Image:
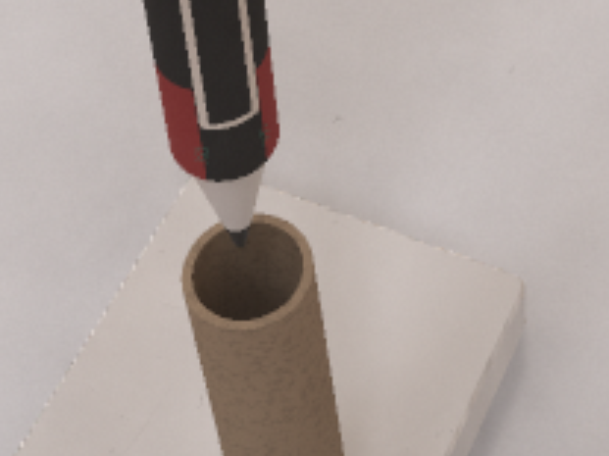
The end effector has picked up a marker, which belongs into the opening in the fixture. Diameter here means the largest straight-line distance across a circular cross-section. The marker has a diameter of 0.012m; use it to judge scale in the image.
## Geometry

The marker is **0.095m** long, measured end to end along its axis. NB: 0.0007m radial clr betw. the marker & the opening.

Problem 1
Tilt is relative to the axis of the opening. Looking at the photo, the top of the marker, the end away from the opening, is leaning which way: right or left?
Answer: right
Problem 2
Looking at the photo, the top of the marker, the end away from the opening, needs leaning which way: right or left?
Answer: left
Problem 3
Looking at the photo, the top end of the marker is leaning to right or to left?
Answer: right
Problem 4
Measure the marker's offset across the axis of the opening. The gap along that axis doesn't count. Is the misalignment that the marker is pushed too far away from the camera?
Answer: No
